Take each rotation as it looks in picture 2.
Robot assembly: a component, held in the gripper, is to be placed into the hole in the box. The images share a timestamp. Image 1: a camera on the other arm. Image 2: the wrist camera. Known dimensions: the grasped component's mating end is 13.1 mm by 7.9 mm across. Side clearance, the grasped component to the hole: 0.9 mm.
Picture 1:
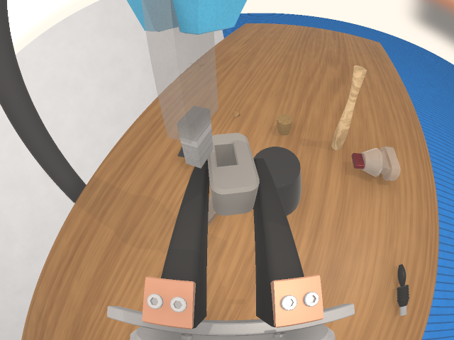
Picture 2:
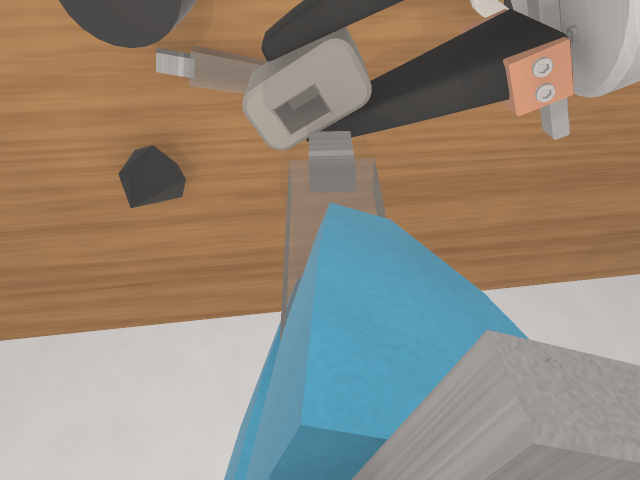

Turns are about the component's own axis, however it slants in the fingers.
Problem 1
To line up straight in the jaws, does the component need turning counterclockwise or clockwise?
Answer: clockwise

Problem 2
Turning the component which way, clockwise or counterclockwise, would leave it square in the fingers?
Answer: clockwise

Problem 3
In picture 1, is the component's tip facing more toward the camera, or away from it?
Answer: away

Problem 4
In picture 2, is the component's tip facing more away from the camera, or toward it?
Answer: away
